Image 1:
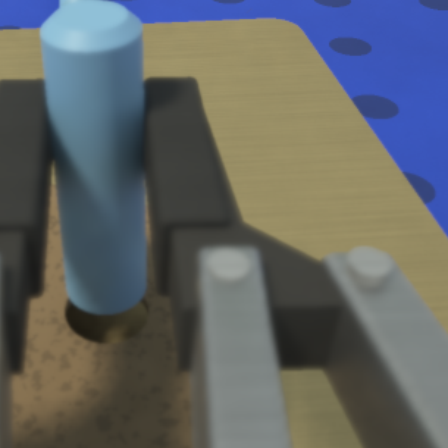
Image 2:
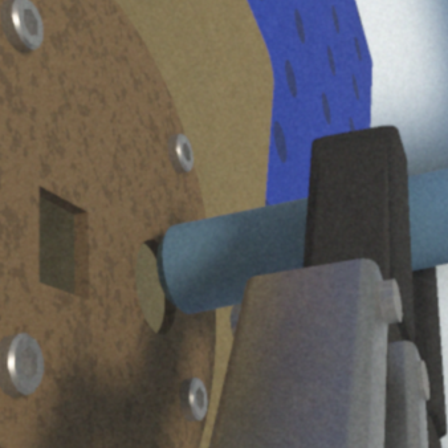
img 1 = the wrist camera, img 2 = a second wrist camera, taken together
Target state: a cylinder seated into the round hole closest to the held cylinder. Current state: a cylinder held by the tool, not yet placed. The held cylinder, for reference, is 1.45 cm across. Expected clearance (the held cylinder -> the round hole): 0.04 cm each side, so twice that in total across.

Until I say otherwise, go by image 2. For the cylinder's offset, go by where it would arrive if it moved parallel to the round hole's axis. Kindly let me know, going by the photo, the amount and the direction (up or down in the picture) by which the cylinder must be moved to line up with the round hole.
Down, 1.9 mm
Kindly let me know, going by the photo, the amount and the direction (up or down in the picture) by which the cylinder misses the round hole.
Up, 1.9 mm
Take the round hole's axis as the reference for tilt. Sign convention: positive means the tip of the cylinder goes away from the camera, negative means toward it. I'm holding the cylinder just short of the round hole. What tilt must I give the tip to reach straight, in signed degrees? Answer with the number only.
-2
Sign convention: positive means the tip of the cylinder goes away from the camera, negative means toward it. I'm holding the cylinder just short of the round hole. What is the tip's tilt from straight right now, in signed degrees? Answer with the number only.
2
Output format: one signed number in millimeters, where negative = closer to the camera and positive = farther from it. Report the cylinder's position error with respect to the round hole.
1.9
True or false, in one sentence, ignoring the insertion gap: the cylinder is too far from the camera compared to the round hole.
True, it is too far from the camera.
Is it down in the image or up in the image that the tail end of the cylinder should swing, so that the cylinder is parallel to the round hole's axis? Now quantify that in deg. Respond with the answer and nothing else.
1° down
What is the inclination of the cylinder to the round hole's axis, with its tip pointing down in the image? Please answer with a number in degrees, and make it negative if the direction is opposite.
1
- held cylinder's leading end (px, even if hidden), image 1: (106, 292)
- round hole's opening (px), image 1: (106, 310)
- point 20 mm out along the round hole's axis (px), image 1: (106, 226)
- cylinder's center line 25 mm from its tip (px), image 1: (100, 183)
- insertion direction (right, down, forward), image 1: [0.01, 0.82, 0.57]
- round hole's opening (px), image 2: (157, 286)
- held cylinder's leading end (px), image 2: (171, 271)
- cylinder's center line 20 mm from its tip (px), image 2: (289, 247)
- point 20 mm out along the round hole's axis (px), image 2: (277, 265)
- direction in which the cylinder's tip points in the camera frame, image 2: [-0.97, 0.20, 0.13]
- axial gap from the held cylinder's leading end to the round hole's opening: 1.9 mm
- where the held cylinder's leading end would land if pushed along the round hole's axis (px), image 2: (159, 273)
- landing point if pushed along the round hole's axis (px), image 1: (106, 299)
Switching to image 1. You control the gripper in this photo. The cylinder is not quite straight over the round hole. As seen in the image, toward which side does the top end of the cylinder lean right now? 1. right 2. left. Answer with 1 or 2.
2
